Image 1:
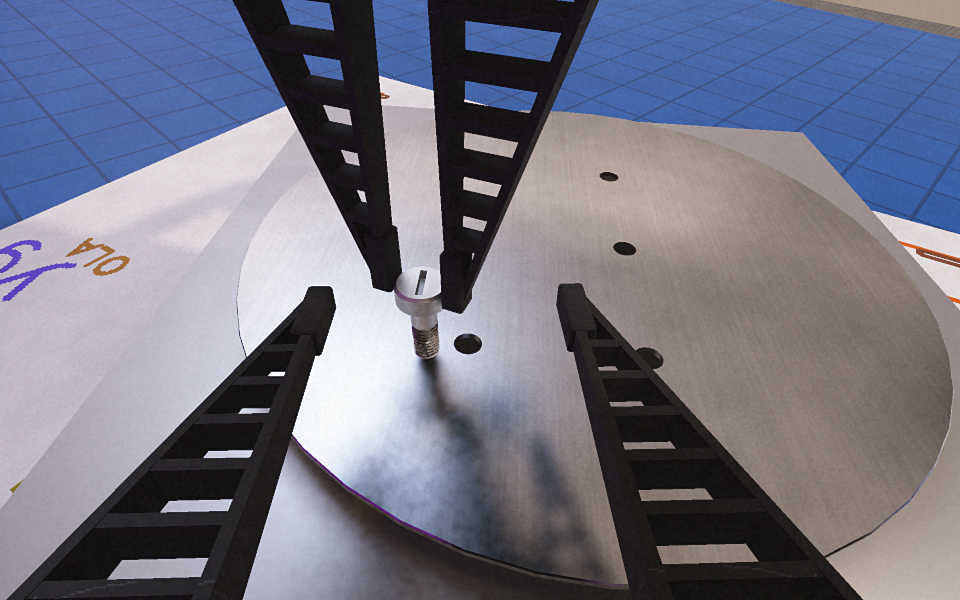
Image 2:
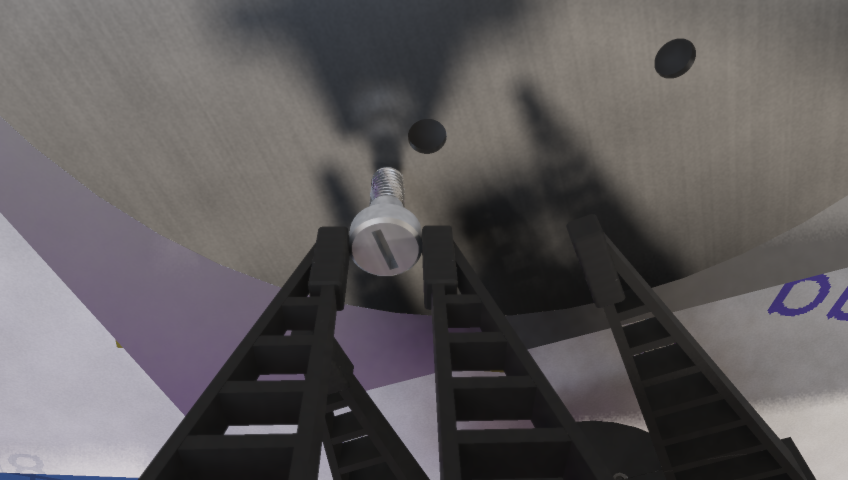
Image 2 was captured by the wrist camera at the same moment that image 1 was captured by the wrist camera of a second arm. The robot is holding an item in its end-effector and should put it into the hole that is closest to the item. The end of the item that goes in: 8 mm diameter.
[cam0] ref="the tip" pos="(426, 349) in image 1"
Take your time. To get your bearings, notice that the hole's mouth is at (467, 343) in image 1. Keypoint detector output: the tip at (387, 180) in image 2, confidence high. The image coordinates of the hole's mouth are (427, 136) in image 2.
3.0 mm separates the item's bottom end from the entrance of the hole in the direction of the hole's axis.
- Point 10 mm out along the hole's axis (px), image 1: (468, 321)
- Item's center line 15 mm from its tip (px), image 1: (423, 314)
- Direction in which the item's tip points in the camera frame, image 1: [-0.01, 0.74, 0.67]
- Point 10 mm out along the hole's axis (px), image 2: (429, 157)
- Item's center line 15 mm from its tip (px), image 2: (386, 216)
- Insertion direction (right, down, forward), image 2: [-0.05, -0.60, 0.79]
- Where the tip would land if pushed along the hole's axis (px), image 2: (387, 174)
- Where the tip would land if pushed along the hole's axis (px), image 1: (427, 356)
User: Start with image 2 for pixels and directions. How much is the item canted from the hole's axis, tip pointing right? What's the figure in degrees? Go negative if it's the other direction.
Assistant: 1.3
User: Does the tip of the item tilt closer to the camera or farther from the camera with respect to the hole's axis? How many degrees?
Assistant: 0.2 deg farther
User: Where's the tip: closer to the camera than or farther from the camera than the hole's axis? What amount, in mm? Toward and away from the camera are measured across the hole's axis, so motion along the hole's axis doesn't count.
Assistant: 9.6 mm farther
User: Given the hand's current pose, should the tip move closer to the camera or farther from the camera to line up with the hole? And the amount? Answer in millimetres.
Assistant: 9.6 mm closer
